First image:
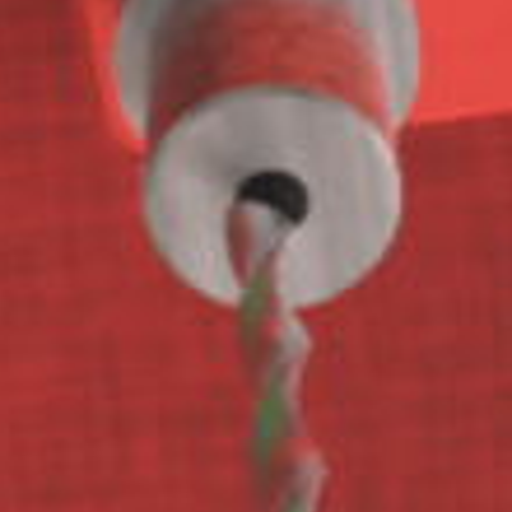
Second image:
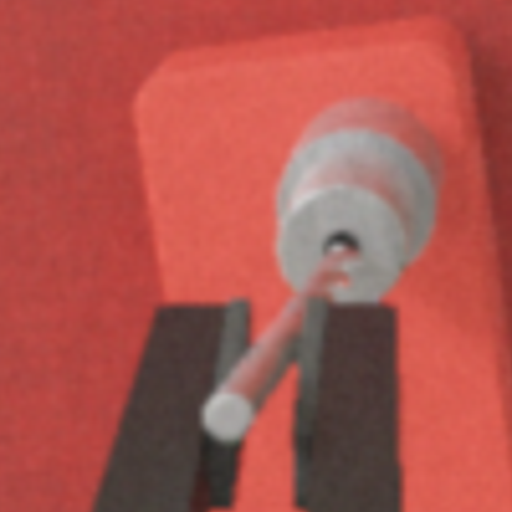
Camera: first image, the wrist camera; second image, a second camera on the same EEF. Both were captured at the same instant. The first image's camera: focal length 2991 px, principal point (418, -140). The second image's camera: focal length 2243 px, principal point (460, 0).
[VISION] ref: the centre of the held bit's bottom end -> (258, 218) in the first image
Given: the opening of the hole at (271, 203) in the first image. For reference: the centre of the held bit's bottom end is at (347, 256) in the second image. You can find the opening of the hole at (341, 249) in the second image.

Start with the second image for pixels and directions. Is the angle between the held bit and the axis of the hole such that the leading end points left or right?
right

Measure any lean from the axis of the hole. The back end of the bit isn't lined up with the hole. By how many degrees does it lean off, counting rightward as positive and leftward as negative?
-4°

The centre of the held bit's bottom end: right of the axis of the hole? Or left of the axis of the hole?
right

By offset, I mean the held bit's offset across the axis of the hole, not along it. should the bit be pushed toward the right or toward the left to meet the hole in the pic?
toward the left

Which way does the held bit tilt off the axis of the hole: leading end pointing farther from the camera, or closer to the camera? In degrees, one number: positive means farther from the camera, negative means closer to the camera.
4

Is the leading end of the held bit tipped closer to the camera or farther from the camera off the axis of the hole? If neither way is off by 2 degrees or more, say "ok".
farther
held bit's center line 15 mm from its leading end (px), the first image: (279, 404)
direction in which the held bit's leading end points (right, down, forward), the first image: [-0.11, -0.47, 0.88]
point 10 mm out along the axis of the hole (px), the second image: (331, 278)
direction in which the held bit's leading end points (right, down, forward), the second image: [0.09, -0.08, 0.99]
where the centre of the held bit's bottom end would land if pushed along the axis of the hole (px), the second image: (348, 251)
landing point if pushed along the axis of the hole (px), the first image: (257, 200)
